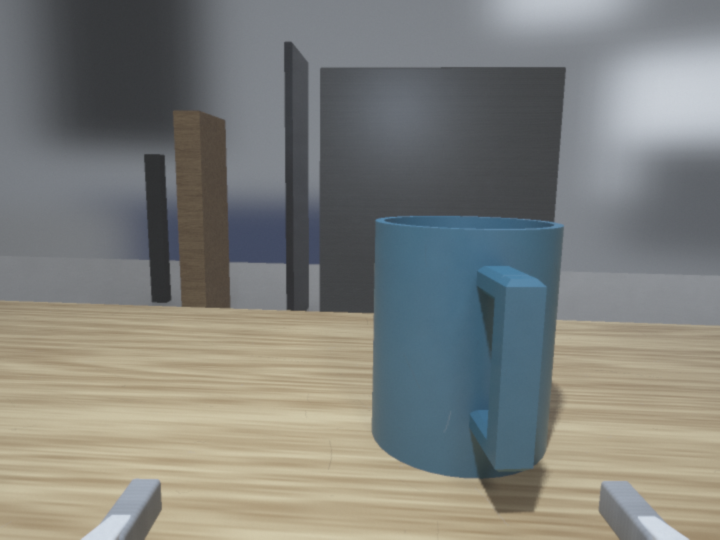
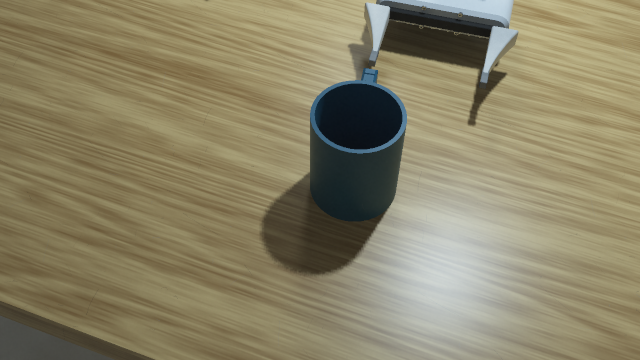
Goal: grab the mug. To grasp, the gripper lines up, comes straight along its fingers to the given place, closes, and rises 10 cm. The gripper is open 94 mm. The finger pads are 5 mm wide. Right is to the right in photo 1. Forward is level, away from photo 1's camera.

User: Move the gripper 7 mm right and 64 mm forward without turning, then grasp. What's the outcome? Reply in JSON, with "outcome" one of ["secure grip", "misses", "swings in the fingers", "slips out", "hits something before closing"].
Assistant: {"outcome": "secure grip"}

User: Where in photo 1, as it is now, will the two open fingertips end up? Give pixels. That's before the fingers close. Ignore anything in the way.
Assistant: (254, 380) and (533, 382)

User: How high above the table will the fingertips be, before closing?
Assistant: 40 mm

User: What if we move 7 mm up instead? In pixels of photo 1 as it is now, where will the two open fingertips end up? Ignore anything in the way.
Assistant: (160, 465) and (601, 467)

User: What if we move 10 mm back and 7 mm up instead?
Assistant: (141, 489) and (624, 491)

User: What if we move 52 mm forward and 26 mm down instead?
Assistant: (225, 474) and (517, 475)

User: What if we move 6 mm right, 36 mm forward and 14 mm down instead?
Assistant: (231, 464) and (558, 466)

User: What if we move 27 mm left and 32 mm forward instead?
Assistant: (108, 424) and (449, 426)
